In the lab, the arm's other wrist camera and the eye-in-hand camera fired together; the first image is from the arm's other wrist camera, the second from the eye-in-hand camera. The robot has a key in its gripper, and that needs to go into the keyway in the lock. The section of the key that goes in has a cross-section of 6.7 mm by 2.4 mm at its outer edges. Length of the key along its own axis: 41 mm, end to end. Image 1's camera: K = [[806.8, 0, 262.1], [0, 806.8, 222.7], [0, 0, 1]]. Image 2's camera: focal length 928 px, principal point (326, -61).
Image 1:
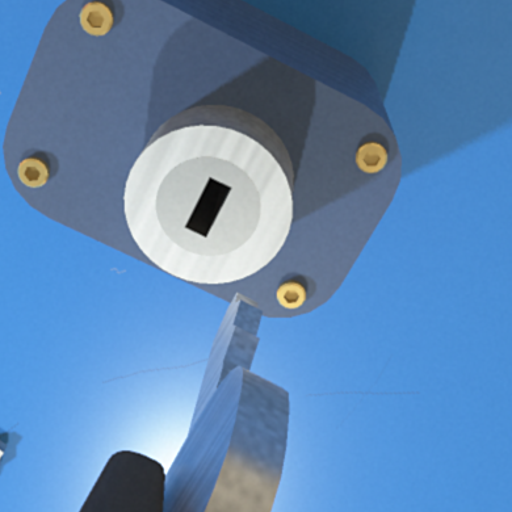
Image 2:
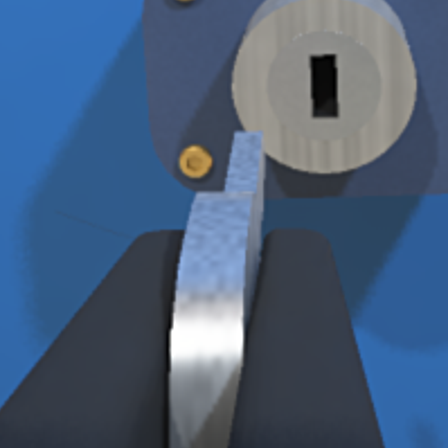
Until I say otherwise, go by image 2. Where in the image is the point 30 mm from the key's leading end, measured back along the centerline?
(225, 361)

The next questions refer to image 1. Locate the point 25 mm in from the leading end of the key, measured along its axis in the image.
(207, 462)

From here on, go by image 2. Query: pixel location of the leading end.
(251, 153)

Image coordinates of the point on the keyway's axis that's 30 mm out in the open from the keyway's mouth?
(321, 211)

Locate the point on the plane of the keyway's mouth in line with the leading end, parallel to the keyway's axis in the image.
(266, 85)

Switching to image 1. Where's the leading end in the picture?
(243, 305)

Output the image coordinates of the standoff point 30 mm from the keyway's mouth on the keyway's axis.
(168, 331)

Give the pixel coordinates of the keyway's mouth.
(208, 207)

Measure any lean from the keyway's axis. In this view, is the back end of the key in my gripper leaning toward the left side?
Yes

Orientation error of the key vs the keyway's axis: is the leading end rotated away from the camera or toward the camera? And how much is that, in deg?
away, 0.8 degrees

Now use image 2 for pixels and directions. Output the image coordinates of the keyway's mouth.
(324, 86)

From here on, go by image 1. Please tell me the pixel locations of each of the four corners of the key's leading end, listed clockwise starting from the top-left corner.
(237, 292), (258, 302), (248, 318), (227, 307)

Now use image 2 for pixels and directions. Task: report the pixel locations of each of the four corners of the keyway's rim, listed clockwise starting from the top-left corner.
(309, 54), (336, 54), (338, 117), (311, 118)

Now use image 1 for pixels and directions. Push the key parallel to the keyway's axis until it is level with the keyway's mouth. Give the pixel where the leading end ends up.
(254, 232)

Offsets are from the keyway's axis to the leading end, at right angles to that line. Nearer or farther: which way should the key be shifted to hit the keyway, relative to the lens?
Nearer

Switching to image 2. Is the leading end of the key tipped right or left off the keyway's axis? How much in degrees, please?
left, 1.9 degrees

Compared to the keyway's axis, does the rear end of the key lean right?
yes
